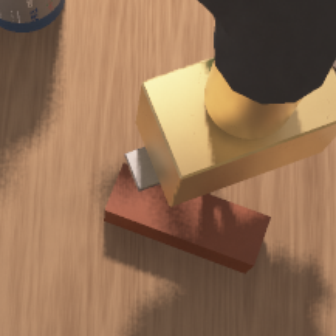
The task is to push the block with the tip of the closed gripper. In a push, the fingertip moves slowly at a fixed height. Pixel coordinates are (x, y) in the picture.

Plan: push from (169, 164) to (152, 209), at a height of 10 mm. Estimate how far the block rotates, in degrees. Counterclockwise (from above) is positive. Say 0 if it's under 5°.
21
